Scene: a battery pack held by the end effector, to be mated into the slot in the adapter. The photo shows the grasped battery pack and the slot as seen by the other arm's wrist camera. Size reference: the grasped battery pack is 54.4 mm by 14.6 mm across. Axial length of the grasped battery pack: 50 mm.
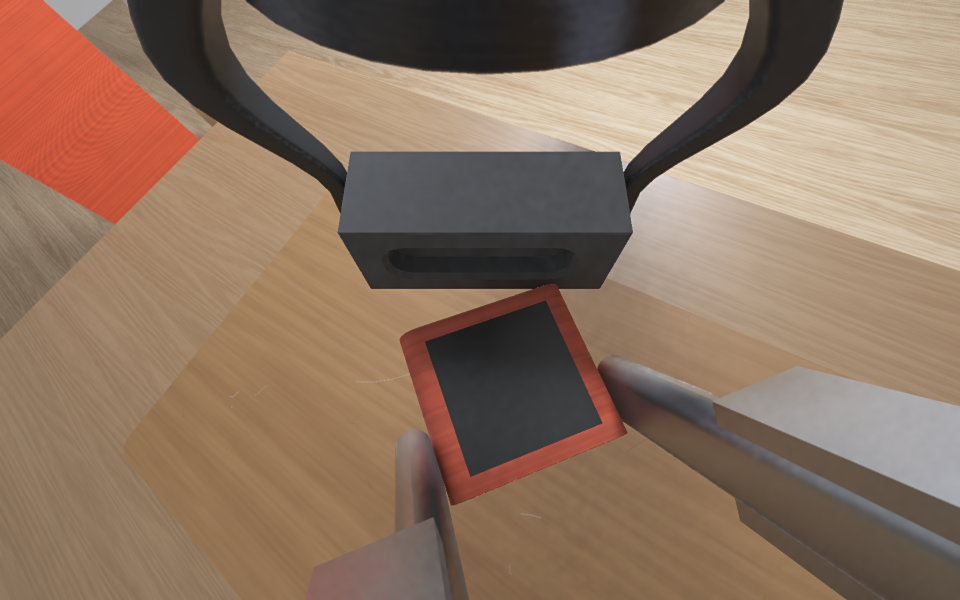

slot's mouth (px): [480, 264]
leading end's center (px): [480, 314]
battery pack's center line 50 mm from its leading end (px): [541, 468]
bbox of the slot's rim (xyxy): [387, 250, 572, 277]
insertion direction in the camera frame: [0.00, -0.92, 0.39]
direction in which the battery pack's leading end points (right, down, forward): [-0.35, -0.87, 0.35]
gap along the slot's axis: 11.6 mm
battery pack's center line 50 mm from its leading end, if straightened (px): [479, 480]
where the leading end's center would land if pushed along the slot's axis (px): [480, 282]
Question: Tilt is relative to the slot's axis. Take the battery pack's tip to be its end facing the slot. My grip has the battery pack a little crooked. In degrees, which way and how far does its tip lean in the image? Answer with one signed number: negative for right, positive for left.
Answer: 21°
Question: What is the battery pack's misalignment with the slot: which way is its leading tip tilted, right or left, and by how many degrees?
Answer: Left, 21 degrees
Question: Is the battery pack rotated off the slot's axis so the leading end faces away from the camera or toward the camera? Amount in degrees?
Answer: toward, 1°
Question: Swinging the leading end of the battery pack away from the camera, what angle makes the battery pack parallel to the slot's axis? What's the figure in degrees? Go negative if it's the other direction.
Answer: 1
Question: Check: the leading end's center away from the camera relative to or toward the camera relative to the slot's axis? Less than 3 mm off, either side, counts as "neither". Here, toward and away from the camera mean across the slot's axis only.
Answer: away
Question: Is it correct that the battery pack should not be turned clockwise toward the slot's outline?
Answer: Yes
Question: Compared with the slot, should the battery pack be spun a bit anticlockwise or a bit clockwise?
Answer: anticlockwise
